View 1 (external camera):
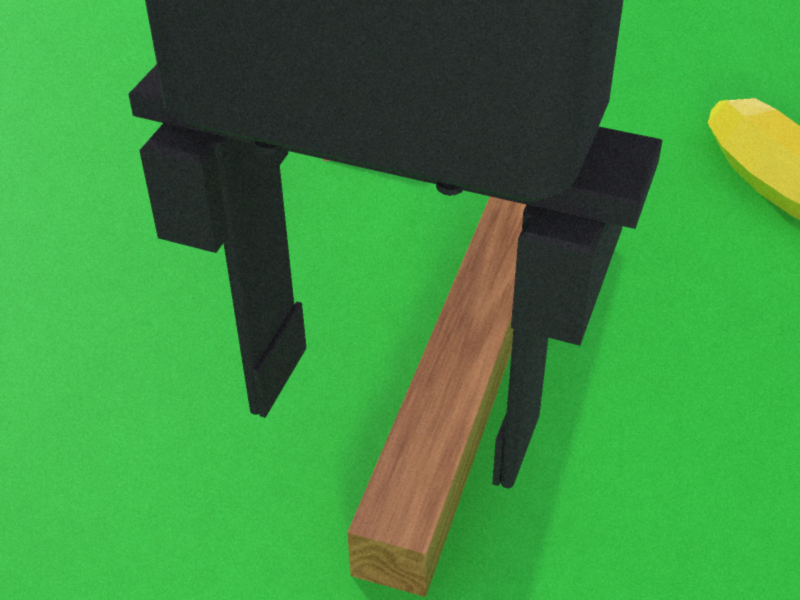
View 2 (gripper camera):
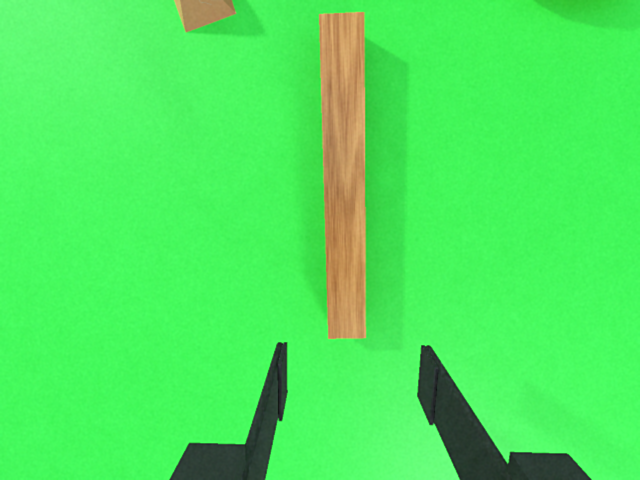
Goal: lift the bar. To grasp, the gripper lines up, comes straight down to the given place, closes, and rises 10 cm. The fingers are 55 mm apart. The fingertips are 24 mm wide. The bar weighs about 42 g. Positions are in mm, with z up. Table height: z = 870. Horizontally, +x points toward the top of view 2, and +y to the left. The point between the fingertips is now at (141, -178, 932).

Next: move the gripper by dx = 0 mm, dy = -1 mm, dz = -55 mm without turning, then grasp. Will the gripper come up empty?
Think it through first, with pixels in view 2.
Open fingertips: (300, 313) and (391, 315)
Their height above the table: 7 mm
Way in: clear.
The fingers overlap it by 13 mm from their tips.
Width at the pads: 21 mm
Once gripped, the pads press on it head-on.
Weight: about 42 g
Center of mass: (343, 190), 73 mm horizontally from the middle of where it's gripped
The pads can hold that.
Answer: No.
